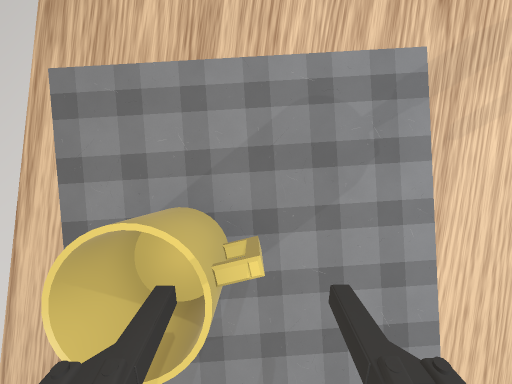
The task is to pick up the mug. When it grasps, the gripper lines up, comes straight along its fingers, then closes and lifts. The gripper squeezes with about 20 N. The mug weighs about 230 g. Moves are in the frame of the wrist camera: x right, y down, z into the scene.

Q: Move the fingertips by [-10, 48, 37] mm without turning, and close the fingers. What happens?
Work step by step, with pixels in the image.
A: Open fingertips: [181, 343] and [296, 342]
Their height above the table: 54 mm
Way in: a finger hits the mug at [153, 369].
Answer: A finger hits the mug on the way in.

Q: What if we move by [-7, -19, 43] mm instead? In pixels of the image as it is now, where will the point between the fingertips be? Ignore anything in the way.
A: [242, 237]

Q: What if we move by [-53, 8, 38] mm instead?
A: [173, 280]

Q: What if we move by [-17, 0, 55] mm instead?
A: [231, 259]

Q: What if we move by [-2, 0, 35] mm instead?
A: [250, 269]

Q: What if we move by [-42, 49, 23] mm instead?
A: [181, 360]

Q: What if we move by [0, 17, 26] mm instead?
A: [253, 302]

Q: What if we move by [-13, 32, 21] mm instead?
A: [231, 333]
